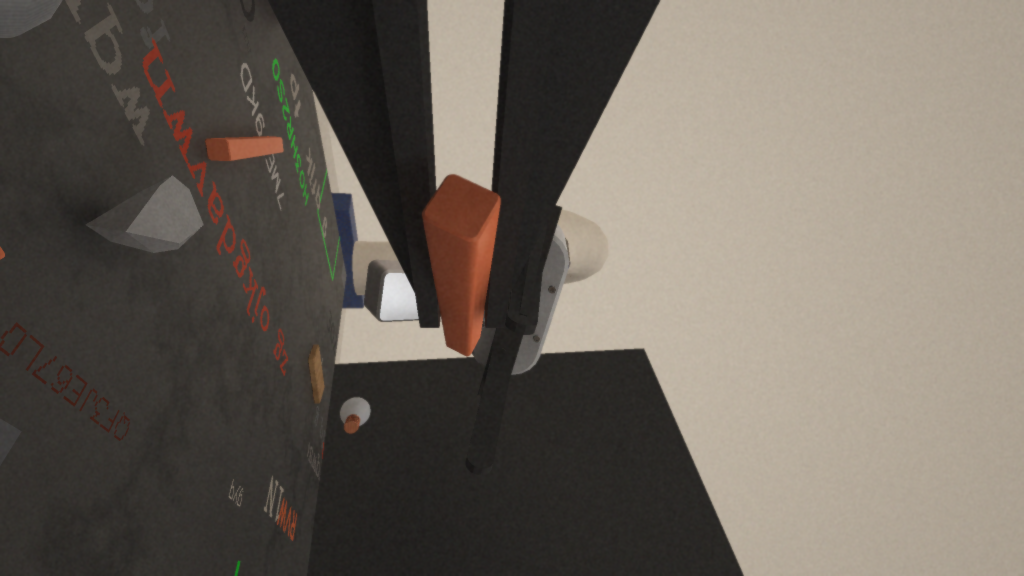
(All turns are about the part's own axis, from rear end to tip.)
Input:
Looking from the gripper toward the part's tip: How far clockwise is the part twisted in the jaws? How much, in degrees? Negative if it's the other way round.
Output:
27
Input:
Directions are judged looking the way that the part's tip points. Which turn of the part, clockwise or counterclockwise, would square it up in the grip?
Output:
Counterclockwise
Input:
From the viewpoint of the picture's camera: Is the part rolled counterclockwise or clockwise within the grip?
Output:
Clockwise
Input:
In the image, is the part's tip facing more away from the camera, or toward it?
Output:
Away
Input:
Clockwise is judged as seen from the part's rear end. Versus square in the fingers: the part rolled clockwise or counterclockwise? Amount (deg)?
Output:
Clockwise, 27°
